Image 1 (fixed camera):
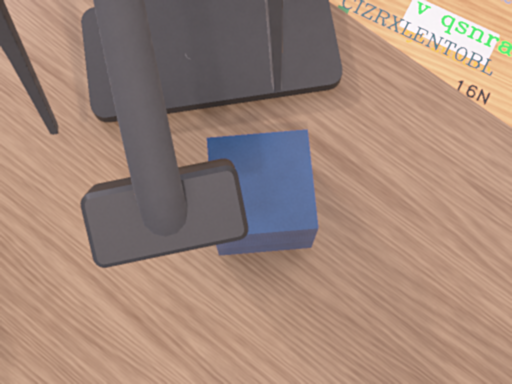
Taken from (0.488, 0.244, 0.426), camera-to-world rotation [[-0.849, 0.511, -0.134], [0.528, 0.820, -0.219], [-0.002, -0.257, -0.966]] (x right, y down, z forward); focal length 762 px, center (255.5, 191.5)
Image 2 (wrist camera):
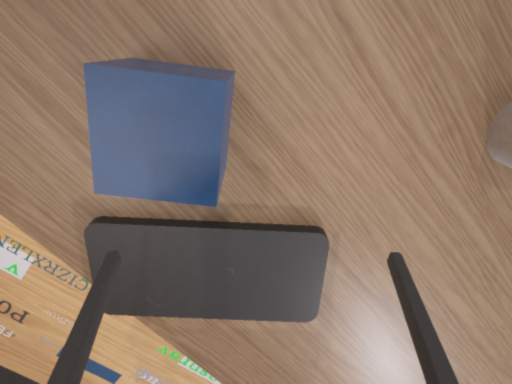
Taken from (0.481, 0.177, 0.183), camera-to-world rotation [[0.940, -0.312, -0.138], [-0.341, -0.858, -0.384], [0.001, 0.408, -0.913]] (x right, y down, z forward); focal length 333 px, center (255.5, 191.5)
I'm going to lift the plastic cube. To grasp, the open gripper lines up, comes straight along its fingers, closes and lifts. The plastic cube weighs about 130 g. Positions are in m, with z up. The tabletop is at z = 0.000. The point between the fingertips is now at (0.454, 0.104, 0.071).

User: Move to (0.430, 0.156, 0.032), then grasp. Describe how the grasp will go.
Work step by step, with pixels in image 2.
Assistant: Open fingertips: (49, 132) and (285, 133)
Their height above the table: 0.032 m
Way in: clear.
The fingers overlap it by 0.023 m from their tips.
Width at the pads: 0.053 m
Once gripped, the pads press on it about 5° from head-on.
Weight: about 130 g
Center of mass: (171, 126)
The pads can hold that.
Answer: It's held firmly, and lifts cleanly.

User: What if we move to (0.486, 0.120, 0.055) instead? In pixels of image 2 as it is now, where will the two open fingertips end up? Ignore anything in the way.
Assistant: (183, 180) and (444, 181)

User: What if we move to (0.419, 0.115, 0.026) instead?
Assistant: (82, 207) and (288, 208)

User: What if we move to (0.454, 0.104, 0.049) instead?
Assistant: (137, 227) and (371, 228)
